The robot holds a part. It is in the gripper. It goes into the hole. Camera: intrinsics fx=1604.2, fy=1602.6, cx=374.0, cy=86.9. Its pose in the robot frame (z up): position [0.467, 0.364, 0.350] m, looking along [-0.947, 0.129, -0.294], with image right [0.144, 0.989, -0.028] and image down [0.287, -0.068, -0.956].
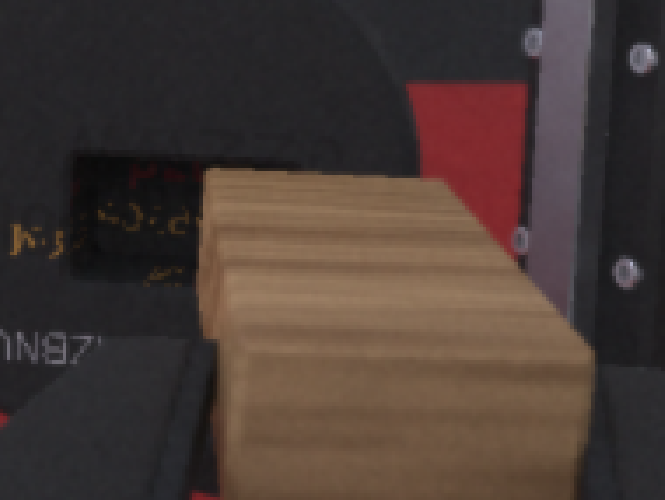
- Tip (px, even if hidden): (321, 235)
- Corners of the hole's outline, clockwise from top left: (70, 155), (301, 169), (294, 295), (66, 281)
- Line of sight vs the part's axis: 15°
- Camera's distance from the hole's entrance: 20.0 cm
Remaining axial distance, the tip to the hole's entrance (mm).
Can't tell exactly from nearly end-on: probably 1 to 23 mm. A side view would help.
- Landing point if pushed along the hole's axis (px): (331, 205)
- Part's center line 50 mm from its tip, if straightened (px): (283, 356)
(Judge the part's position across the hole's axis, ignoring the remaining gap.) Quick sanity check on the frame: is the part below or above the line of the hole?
Above
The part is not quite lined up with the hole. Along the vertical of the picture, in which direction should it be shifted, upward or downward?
Downward
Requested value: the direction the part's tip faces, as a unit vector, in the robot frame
[-0.99, 0.00, -0.14]
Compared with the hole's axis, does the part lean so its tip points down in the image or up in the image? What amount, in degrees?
Up, 3°
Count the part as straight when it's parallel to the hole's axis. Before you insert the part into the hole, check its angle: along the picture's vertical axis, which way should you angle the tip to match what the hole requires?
Down
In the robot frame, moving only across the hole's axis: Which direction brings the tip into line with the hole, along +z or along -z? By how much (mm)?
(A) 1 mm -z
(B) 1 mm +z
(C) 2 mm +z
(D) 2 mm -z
D
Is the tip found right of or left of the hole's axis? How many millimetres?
Right, 18 mm
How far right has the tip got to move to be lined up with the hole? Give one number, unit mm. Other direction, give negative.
-18
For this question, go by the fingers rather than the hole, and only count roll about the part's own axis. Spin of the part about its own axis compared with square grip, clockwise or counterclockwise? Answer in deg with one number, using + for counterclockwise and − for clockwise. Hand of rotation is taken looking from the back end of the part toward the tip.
-2
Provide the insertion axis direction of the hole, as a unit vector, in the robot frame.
[-0.97, 0.16, -0.19]
